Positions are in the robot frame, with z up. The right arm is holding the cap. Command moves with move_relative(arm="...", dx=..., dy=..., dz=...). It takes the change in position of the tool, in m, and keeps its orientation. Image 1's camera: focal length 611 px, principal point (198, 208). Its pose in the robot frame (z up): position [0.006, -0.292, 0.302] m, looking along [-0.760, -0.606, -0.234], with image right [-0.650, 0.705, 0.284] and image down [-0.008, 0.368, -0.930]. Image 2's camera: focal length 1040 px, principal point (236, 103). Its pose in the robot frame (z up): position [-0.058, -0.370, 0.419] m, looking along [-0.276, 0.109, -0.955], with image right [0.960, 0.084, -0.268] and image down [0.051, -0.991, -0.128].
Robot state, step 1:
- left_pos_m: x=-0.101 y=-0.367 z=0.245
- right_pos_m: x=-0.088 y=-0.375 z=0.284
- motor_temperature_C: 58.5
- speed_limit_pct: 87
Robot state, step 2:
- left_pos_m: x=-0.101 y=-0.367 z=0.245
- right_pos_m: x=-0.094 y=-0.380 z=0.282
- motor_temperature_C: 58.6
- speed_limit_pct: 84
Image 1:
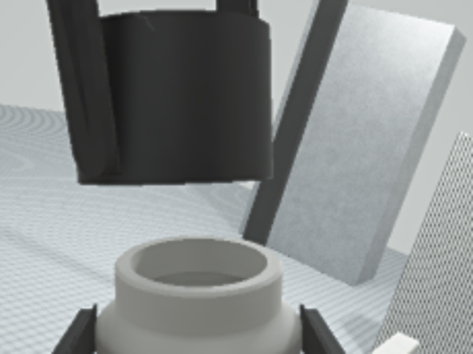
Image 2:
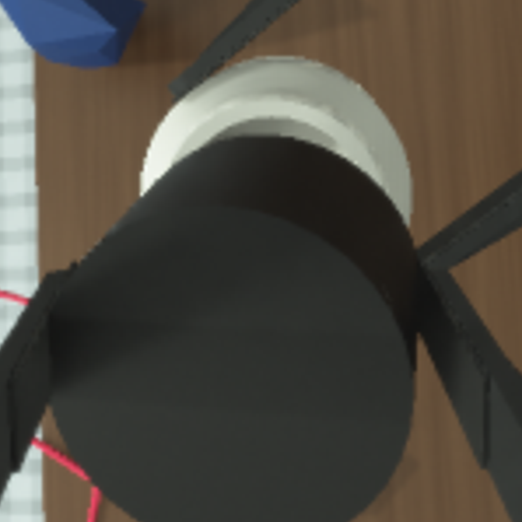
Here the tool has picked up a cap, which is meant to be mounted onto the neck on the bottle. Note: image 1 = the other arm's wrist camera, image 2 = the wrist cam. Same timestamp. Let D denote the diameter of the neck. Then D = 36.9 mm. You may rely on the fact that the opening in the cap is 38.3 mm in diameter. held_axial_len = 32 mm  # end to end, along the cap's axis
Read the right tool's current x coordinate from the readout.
-0.094
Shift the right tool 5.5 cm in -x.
move_relative(arm="right", dx=-0.055, dy=0.000, dz=0.000)
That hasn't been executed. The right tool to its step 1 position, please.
move_relative(arm="right", dx=0.006, dy=0.005, dz=0.002)
